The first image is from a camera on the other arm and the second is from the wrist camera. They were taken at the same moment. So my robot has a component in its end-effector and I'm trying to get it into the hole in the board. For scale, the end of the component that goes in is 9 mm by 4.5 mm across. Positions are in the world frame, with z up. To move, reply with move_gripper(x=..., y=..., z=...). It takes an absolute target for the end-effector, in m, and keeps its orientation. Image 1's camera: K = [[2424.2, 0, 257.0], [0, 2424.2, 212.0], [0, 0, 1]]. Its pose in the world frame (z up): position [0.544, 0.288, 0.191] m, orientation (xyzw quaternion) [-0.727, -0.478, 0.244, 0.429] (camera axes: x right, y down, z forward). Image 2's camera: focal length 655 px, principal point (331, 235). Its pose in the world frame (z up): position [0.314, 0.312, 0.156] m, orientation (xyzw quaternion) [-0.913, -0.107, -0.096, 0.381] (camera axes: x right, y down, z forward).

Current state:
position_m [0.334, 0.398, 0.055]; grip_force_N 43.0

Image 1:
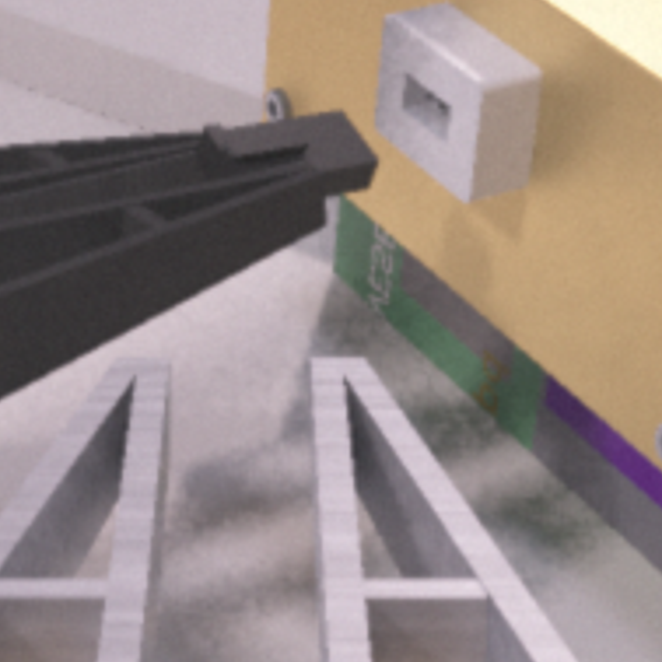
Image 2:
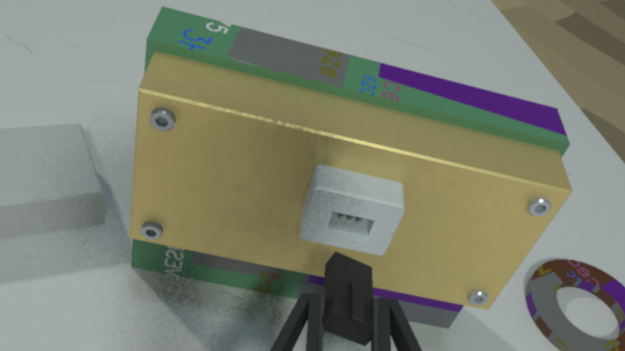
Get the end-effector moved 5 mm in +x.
move_gripper(x=0.339, y=0.398, z=0.055)
